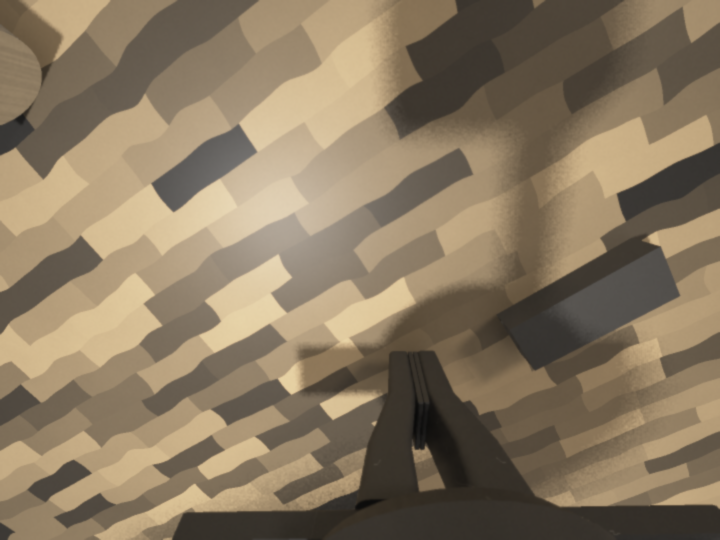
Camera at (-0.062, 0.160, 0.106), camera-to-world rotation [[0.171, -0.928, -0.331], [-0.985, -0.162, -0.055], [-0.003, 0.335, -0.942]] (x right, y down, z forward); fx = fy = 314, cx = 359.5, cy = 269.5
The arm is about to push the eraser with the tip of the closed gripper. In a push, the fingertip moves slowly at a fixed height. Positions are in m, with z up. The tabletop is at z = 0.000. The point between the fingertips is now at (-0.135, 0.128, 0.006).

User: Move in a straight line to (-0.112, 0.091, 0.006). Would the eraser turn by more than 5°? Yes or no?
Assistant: No

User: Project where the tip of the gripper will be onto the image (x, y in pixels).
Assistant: (525, 337)
